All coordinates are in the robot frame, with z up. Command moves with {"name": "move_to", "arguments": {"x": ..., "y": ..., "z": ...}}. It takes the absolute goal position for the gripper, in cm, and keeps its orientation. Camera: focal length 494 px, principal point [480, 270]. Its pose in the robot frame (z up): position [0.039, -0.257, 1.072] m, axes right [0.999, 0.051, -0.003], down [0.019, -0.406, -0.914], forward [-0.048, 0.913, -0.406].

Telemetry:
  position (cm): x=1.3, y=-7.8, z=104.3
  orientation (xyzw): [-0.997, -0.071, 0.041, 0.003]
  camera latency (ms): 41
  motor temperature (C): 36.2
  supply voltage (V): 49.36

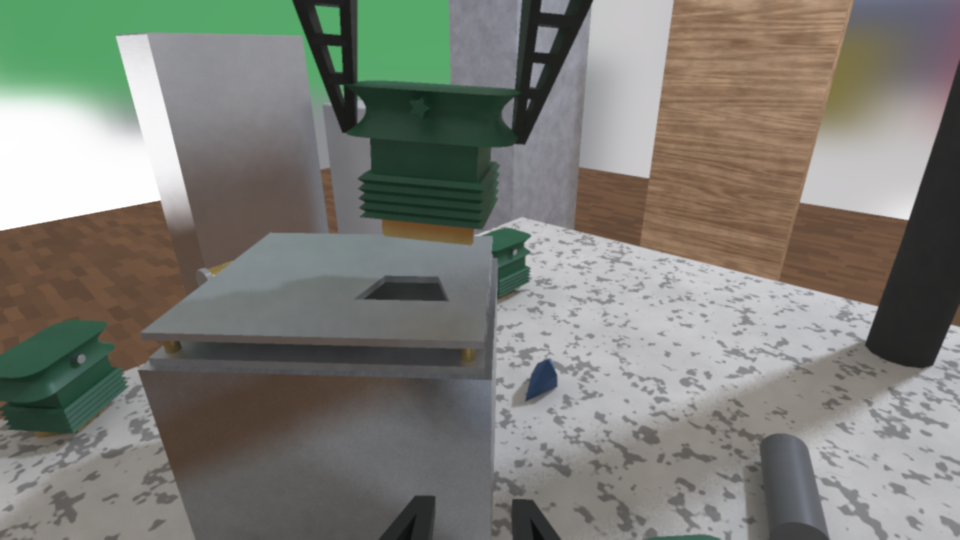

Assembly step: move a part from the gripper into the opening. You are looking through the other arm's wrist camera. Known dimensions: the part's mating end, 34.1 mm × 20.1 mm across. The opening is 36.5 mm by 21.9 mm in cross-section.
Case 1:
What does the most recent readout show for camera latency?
41 ms
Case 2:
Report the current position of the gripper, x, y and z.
x=1.3, y=-7.8, z=104.3
